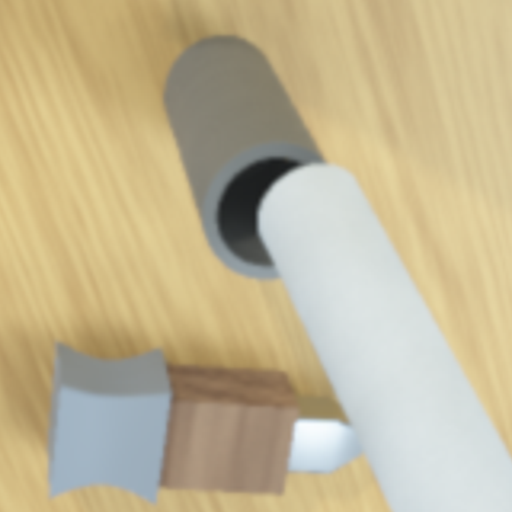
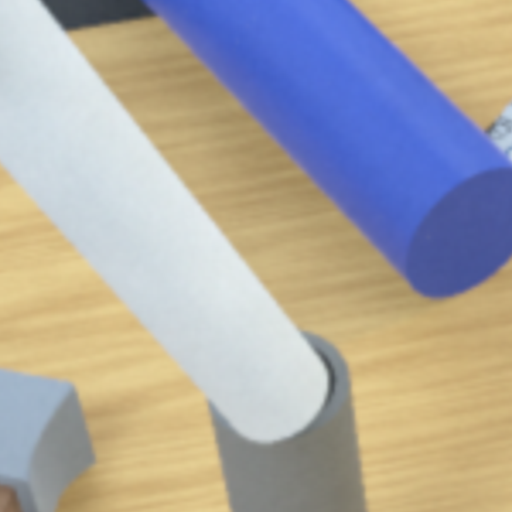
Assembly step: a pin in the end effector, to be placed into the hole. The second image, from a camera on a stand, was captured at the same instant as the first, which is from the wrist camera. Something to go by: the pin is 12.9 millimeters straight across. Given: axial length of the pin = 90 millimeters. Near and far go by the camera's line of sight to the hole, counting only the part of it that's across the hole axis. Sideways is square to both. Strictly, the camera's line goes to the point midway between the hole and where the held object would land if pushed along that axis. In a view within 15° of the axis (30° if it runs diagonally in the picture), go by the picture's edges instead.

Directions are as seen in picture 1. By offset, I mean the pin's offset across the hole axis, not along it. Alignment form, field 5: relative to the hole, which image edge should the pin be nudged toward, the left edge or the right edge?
Left edge

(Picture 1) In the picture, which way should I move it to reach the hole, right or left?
left

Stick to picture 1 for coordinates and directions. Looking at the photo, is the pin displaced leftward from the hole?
No

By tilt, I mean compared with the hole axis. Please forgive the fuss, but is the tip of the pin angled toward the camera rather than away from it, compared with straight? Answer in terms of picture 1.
Yes
